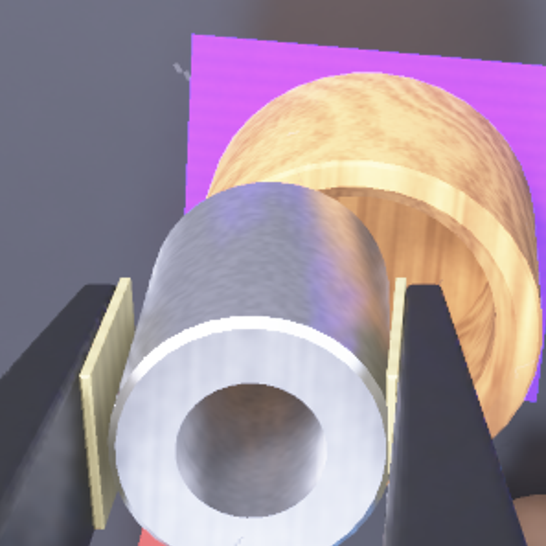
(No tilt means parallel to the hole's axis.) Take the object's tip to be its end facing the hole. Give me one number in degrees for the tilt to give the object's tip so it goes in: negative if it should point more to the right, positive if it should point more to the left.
-3°
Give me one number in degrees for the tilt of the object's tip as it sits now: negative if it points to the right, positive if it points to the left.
+3°
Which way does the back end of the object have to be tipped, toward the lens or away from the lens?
Away from the lens
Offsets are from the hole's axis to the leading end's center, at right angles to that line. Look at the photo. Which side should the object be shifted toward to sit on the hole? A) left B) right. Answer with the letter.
B
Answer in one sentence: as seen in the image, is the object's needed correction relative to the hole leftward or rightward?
Its needed correction is rightward.
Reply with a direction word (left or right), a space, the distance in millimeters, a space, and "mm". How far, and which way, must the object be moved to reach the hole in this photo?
right 8.9 mm
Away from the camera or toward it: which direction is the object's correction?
Away from the camera.
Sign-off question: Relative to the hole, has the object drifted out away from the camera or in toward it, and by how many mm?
In toward the camera, 5.4 mm
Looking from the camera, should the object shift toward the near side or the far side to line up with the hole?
Far side
